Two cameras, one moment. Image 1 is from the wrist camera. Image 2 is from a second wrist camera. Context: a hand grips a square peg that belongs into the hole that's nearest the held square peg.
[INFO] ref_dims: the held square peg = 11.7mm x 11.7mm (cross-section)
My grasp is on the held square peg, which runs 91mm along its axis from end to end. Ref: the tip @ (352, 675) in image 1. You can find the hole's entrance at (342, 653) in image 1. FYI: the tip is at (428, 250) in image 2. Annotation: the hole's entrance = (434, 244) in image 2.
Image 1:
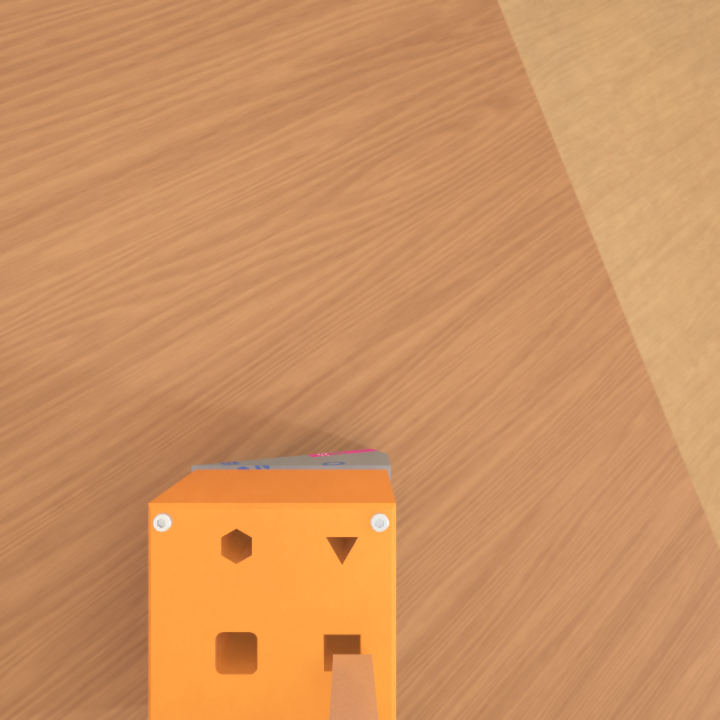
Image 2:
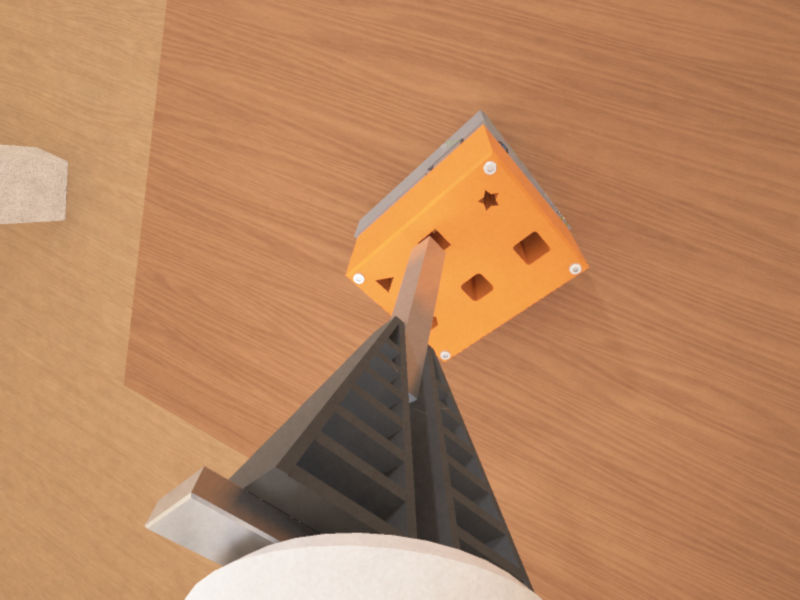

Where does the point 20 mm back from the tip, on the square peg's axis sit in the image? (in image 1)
(353, 712)

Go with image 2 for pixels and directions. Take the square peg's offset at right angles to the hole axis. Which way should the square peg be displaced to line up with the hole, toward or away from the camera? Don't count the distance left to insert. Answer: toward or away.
away

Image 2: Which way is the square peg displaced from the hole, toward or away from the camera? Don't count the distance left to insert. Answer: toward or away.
toward

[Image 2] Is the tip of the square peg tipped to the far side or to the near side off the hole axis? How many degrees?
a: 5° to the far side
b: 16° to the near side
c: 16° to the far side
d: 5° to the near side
d

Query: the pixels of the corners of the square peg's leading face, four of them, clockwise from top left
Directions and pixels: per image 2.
(411, 249), (429, 235), (445, 252), (428, 265)

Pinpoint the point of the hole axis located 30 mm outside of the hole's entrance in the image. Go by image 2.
(433, 274)

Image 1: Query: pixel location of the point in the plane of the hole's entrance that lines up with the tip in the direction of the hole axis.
(352, 652)

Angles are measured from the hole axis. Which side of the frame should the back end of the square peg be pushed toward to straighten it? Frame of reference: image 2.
Right

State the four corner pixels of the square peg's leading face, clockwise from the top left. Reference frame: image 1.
(333, 654), (371, 654), (372, 696), (333, 696)

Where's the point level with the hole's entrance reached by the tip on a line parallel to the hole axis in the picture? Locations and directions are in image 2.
(429, 240)

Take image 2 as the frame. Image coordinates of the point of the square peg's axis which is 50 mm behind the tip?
(412, 316)

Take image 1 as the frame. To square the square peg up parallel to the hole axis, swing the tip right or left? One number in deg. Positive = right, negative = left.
+1
